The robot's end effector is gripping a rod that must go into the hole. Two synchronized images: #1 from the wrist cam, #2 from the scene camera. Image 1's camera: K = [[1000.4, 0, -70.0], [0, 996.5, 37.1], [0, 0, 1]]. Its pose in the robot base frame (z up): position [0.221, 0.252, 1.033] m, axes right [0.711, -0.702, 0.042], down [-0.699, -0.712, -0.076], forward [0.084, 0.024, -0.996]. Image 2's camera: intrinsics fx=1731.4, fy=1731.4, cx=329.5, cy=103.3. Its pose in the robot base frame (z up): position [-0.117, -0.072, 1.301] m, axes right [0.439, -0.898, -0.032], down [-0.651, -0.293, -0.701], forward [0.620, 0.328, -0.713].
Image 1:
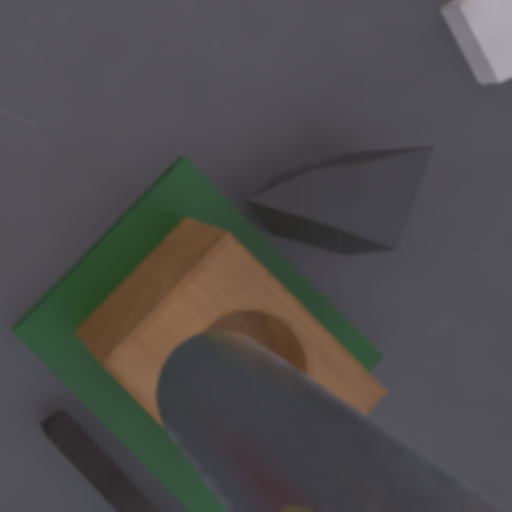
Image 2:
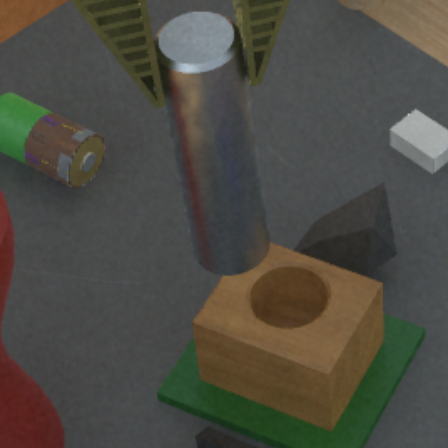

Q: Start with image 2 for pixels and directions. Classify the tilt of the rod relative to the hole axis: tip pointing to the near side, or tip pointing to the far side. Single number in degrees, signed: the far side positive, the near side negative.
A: 0.2
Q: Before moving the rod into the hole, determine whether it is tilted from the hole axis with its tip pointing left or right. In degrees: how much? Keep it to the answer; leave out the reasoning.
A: 2.1° right
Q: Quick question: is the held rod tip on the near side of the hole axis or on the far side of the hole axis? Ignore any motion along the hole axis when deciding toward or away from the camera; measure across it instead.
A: Near side
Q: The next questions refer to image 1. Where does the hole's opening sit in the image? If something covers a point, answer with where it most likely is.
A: (251, 370)
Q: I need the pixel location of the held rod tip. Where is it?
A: (218, 393)
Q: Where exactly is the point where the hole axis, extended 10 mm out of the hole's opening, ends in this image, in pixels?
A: (265, 381)
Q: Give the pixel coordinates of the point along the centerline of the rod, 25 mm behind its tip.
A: (254, 427)
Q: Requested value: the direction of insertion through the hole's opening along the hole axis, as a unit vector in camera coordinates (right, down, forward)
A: [-0.04, 0.08, 1.00]
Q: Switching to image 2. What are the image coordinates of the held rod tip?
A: (232, 248)
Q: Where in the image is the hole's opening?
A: (288, 294)
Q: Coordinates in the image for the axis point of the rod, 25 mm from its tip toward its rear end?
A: (224, 204)
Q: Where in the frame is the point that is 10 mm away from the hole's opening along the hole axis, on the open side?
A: (287, 278)
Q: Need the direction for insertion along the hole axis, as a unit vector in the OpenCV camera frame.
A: [0.03, 0.70, 0.71]
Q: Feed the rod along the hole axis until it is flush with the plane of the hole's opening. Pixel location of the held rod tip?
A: (238, 302)
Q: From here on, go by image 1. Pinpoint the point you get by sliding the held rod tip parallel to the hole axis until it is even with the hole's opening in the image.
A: (176, 358)
